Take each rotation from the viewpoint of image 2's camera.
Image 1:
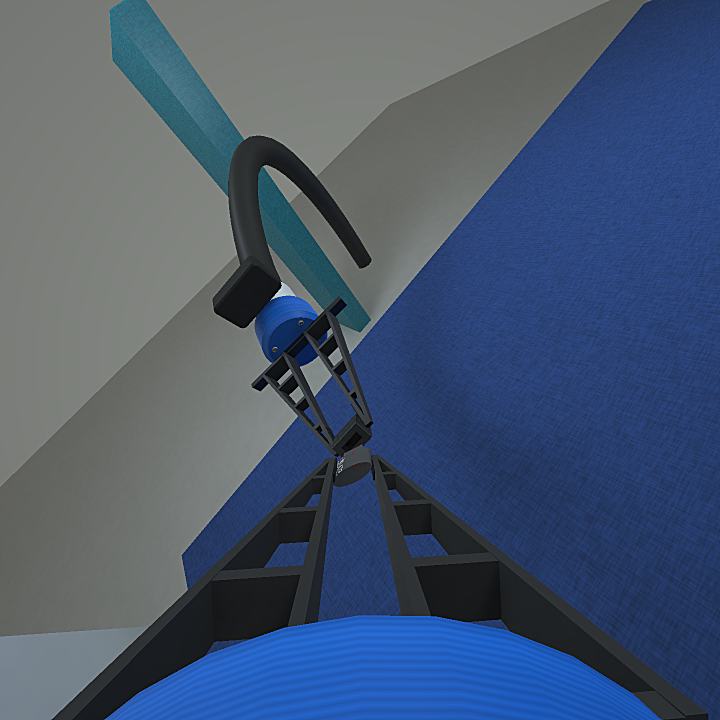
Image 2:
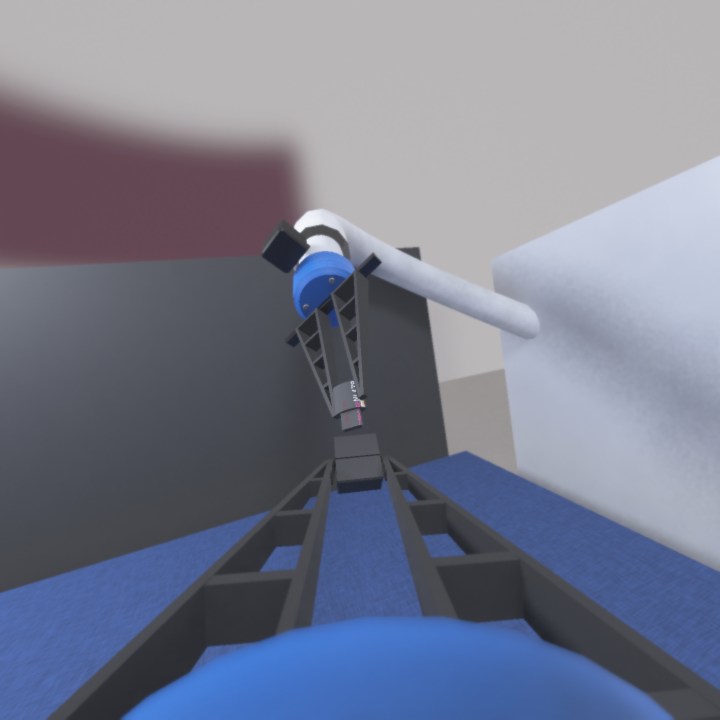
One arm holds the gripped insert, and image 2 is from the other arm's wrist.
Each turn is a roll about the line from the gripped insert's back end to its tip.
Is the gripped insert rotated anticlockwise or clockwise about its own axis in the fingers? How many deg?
clockwise, 25.3°
